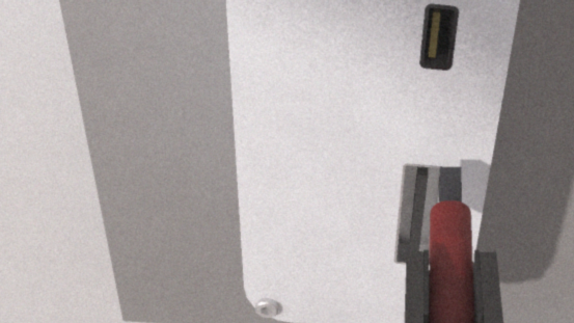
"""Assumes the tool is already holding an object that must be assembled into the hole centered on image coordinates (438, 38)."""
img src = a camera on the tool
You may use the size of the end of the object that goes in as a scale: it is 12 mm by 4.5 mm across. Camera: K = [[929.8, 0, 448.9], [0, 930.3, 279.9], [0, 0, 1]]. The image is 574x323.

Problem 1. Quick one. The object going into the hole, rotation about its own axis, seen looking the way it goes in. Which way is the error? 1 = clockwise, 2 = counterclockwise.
2
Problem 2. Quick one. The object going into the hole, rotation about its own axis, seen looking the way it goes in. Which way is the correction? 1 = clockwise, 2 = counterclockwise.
1
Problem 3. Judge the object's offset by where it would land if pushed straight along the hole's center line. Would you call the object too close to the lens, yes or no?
No
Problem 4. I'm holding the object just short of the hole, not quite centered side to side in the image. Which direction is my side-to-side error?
Rightward.
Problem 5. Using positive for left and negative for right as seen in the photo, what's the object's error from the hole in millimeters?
-2 mm
